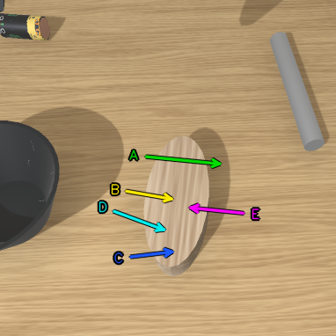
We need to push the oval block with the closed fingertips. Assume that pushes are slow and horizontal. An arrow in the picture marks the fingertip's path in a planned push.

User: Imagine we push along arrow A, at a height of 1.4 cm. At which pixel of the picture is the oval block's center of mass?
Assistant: [178, 202]

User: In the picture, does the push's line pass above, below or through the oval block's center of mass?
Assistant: Above it

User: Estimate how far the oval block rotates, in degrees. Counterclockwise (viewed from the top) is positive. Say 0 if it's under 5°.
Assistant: -41
